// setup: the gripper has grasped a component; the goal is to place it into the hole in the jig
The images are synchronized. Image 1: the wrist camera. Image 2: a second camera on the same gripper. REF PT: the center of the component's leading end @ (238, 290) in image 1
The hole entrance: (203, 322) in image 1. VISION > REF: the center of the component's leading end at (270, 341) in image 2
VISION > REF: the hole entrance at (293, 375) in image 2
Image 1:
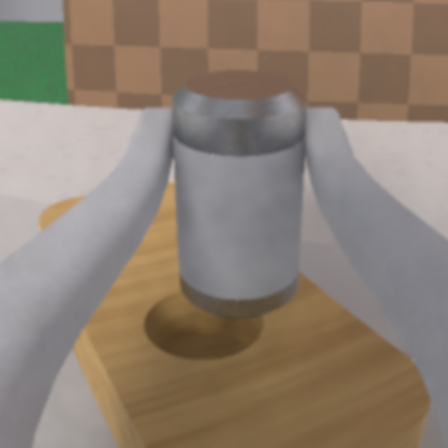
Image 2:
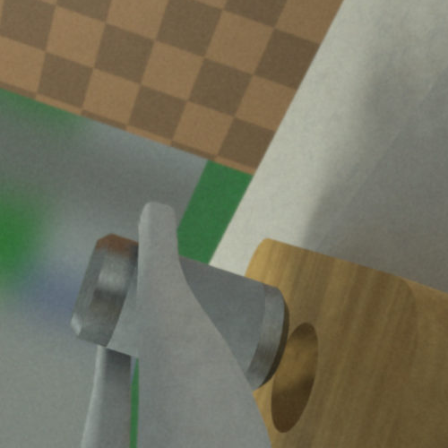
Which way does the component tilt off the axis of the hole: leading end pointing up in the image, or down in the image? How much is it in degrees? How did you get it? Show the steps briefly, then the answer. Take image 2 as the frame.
Leading end at (270, 341)
30 mm back along its center line: (121, 293)
If it were straight, that would be at (121, 291)
The difference has a component of 1.9 px down in the image
At about 5.42 px/mm, that's 1.9 / 5.42 = 0.4 mm
Its rear end leans asin(0.4 / 30) = 1° that way, so its leading end points up in the image
So: 1° up
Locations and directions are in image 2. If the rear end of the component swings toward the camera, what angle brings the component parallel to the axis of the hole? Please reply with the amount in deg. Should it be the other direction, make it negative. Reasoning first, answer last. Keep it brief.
If it were straight, the component would be seen about 72° from end-on
It's seen about 71° from end-on
Its rear end leans 72 - 71 = 1° toward the camera, so its leading end points away from the camera
So: -1
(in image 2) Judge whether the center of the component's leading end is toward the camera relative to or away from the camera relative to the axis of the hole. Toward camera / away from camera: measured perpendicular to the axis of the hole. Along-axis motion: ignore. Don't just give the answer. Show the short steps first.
Image 2: leading end at (270, 341), hole at (293, 375)
Image 1: leading end at (238, 290), hole at (203, 322)
Let g be the gap along the axis, d the offset away from image 2's camera, and s the offset downward in image 2
s ≈ -4.8 mm
In image 2 it looks 5.5 mm out along the axis: 0.94 g + 0.34 d + 0.01 s = 5.5
In image 1 it looks 6.3 mm across the axis (right is positive): -0.55 d - 0.83 s = 6.3
Solving: g = 7.4 mm, d = -4.2 mm
So: toward
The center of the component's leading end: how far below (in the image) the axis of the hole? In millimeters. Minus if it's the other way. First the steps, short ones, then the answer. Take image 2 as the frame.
Leading end at (270, 341), hole at (293, 375)
Gap along the axis ≈ 7.3 mm
Pushed straight in, it lands at (307, 353)
Its miss has a component of 25.6 px up in the image
Scale that way ≈ 5.3 px/mm
Offset = 25.6 / 5.3 = 4.8 mm
So: -4.8
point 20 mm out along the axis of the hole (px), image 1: (200, 226)
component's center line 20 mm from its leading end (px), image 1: (239, 188)
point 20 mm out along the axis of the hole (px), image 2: (196, 343)
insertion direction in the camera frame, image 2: [0.95, 0.32, 0.04]
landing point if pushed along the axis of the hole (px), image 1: (239, 323)
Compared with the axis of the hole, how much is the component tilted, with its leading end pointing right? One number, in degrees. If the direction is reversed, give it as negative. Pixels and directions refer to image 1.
0
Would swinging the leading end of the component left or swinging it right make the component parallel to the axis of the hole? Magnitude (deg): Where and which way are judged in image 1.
0°
